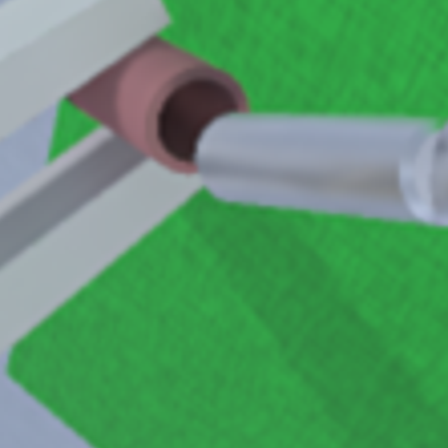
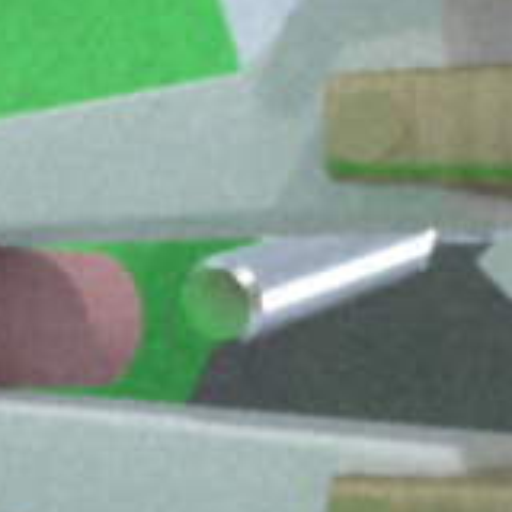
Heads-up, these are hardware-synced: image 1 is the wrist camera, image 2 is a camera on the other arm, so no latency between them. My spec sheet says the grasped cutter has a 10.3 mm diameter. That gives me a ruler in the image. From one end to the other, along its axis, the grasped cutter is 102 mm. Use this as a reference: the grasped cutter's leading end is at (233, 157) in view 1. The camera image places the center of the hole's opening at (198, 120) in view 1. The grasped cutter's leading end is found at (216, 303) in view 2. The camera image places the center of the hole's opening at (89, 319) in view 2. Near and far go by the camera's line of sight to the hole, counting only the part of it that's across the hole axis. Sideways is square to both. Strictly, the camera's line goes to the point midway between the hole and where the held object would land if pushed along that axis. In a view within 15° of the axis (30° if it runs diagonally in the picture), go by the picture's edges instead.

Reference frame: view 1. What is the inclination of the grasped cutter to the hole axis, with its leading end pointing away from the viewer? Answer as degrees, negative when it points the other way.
8
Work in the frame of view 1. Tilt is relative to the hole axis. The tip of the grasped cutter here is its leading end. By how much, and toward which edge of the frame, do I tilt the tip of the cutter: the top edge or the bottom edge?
12° toward the top edge
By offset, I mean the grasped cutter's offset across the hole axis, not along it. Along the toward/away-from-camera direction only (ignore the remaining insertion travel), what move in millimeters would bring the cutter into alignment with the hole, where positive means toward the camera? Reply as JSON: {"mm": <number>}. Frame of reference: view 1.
{"mm": -3.2}
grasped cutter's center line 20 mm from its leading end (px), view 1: (317, 162)
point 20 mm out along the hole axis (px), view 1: (272, 164)
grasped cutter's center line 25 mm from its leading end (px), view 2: (322, 265)
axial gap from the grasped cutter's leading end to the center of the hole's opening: 17.1 mm
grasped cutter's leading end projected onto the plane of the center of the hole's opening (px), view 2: (109, 298)
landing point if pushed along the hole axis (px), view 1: (172, 119)
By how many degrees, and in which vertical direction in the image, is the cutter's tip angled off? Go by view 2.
12° down
